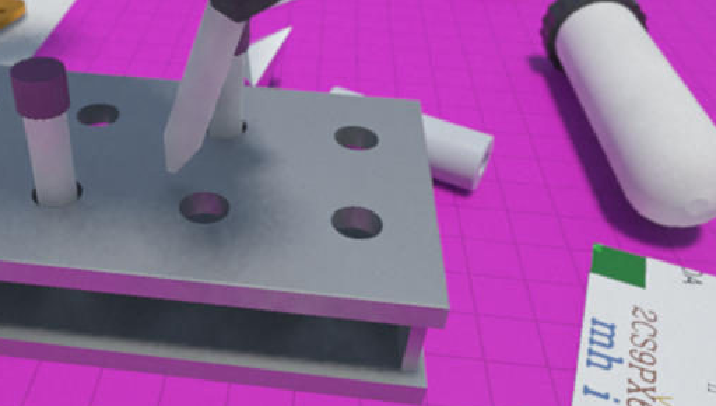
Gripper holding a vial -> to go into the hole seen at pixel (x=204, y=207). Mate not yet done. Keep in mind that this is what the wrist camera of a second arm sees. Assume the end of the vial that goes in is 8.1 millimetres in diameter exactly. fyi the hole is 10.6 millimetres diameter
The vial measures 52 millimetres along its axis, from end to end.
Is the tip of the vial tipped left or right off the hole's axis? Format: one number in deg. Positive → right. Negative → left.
-19
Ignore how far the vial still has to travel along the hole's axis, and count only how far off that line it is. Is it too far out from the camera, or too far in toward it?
Too far out from the camera, 9 mm.
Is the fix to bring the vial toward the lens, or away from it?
Toward the lens, 9 mm.
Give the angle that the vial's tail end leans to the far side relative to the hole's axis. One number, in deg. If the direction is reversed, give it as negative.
11
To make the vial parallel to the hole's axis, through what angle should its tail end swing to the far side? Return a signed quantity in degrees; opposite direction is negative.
-11
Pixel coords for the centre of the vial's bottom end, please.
[171, 170]
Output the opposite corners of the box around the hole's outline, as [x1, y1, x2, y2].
[178, 191, 230, 223]
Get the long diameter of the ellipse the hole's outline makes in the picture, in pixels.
51 px
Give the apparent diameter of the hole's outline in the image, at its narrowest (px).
32 px
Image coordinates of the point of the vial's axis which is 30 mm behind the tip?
[217, 38]
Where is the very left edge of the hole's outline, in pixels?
[178, 207]
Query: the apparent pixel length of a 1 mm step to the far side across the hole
3.1
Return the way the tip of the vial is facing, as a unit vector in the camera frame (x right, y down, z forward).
[-0.33, 0.85, 0.40]
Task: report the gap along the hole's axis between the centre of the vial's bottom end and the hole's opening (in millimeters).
3 mm
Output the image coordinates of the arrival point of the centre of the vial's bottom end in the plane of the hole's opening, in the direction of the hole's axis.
[172, 181]
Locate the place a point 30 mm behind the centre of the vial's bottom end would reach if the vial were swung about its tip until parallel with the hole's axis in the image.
[167, 41]
